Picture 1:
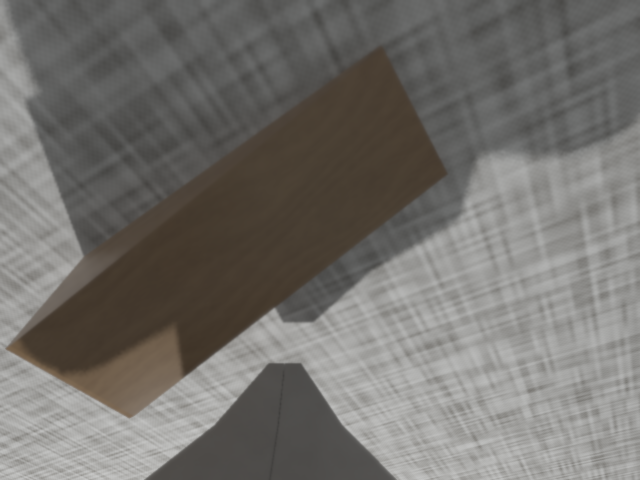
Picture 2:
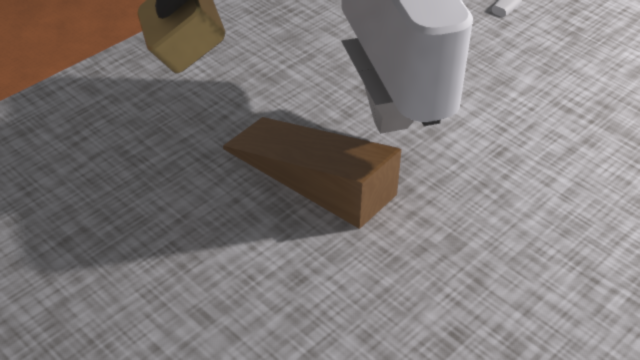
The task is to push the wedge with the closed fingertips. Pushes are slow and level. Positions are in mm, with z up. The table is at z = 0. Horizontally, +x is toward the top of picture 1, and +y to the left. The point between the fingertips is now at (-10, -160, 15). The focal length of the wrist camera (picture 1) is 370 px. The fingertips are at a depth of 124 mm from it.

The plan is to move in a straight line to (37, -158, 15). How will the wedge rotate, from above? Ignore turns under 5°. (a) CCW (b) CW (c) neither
a

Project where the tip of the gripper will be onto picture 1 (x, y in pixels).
(269, 265)

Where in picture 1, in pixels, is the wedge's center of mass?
(203, 264)

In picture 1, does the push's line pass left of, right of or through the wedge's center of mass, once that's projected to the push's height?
Right of it
